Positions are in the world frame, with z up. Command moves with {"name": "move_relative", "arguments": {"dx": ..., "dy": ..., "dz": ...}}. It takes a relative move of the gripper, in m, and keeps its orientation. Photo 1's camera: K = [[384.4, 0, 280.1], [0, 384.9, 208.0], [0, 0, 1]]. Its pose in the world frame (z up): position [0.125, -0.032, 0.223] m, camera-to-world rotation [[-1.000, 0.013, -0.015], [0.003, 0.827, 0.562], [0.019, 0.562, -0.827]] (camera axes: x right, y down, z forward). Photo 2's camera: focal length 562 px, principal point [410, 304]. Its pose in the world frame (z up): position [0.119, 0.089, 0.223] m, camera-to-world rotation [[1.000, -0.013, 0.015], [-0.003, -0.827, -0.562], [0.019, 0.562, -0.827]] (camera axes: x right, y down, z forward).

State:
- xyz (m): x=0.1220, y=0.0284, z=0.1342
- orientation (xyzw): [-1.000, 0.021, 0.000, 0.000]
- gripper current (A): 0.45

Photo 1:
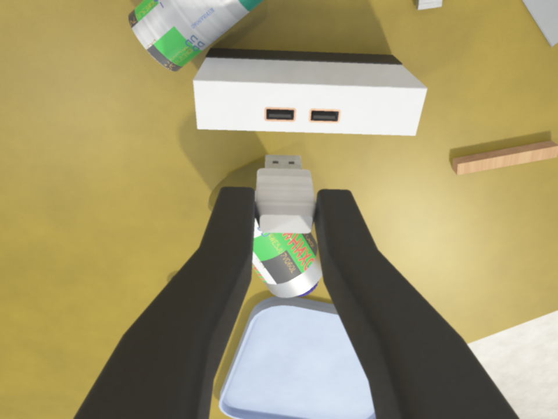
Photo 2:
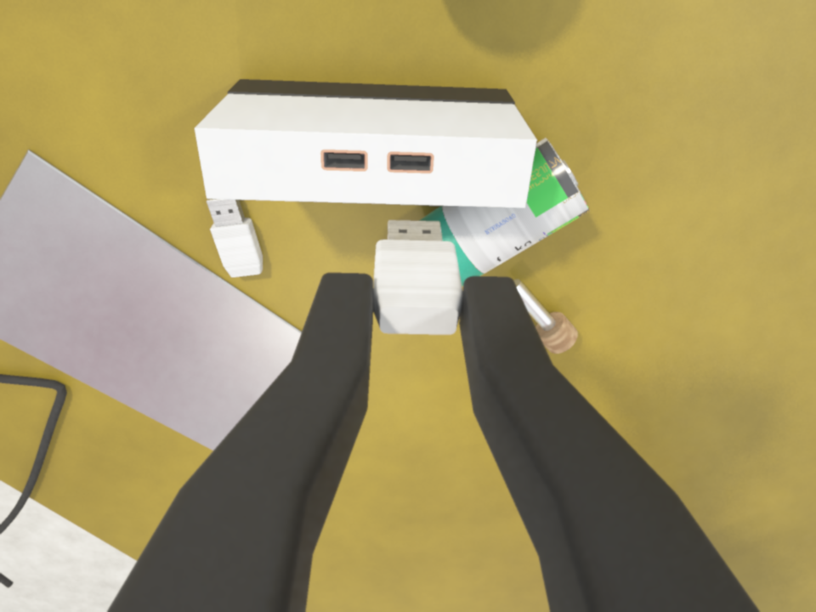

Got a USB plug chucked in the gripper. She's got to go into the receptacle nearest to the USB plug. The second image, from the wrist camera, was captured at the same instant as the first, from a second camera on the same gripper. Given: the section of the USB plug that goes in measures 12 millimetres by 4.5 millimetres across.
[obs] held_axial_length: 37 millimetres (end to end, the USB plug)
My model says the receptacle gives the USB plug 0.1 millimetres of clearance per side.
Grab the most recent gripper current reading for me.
0.45 A
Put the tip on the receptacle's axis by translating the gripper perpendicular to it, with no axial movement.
{"name": "move_relative", "arguments": {"dx": 0.0001, "dy": 0.0000, "dz": 0.0000}}
